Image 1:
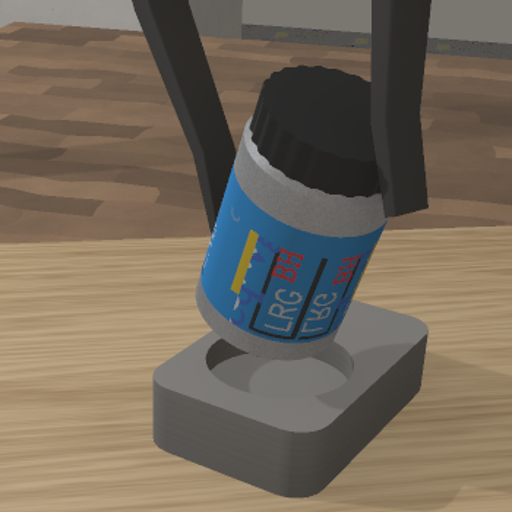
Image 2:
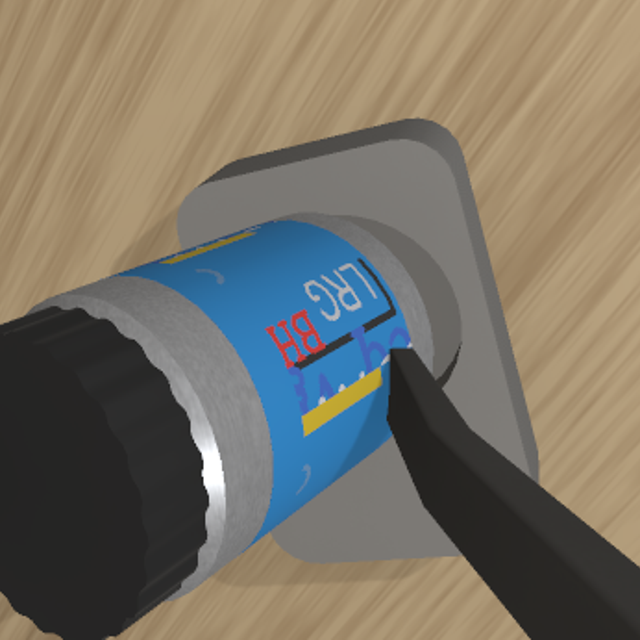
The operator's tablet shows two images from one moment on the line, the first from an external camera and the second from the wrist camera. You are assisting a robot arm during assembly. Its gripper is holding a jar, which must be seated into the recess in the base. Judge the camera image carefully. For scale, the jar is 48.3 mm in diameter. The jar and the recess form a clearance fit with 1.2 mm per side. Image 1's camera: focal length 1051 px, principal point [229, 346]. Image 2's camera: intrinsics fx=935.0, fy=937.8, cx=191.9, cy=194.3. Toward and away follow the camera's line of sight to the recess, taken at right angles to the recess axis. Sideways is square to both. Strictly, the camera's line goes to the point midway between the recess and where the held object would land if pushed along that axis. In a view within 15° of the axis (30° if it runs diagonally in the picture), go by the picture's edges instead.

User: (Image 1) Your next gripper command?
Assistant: Tilt the jar's back end 13° left and 16° to the far side, pivoting on its leading end. Move the jar 5.6 mm right and 5.3 mm to the far side. Then push it straight in.
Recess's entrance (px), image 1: [279, 360]
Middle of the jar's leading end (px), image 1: [266, 310]
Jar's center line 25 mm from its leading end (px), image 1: [287, 253]
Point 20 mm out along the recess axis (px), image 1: [283, 307]
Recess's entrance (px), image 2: [344, 323]
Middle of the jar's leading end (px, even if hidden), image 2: [327, 327]
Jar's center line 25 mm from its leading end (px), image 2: [253, 367]
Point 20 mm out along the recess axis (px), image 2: [326, 360]
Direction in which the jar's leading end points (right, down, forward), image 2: [0.65, -0.18, 0.74]
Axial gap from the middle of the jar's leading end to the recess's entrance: 20.9 mm
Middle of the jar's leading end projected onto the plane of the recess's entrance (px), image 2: [346, 291]
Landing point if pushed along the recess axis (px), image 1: [262, 366]
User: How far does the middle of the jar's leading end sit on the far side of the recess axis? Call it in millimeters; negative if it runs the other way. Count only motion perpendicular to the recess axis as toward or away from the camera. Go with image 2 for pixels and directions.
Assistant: -7.2
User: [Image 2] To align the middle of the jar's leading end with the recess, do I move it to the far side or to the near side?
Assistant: Far side
